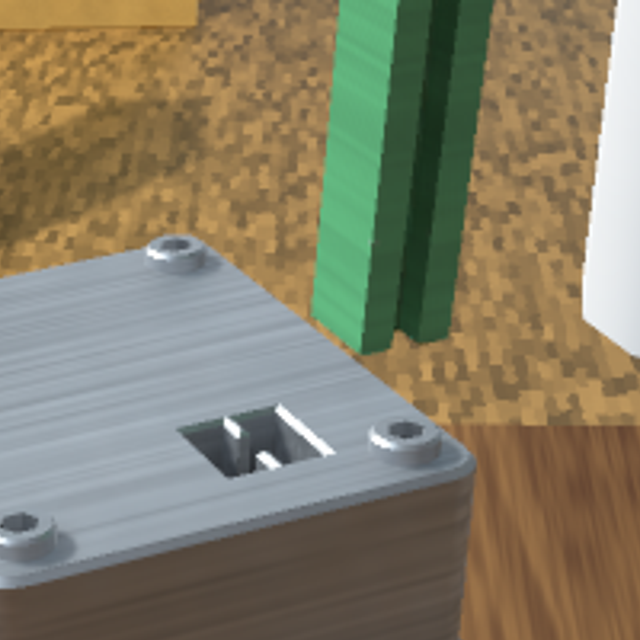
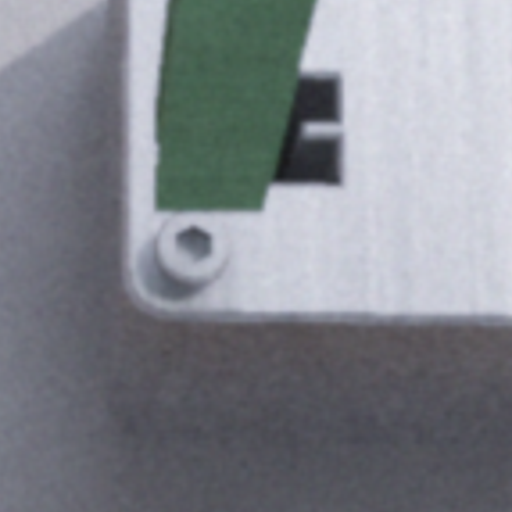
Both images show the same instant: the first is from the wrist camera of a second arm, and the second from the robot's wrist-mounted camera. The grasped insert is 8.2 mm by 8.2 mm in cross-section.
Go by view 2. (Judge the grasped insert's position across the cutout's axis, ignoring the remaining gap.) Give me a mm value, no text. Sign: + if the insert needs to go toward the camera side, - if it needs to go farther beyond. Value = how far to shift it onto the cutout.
-9.0

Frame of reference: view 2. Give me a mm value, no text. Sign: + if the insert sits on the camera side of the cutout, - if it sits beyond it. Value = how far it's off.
9.0

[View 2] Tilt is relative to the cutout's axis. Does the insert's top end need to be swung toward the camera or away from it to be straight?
The top end needs to be swung away from the camera.

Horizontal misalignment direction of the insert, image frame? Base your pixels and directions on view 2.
left
